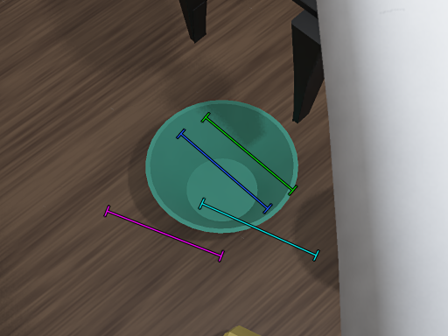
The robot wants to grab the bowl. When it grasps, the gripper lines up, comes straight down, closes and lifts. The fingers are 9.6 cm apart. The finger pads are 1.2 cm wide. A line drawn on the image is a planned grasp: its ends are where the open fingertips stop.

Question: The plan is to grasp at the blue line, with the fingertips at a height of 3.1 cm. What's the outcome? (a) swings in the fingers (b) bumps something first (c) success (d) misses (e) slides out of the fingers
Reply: b
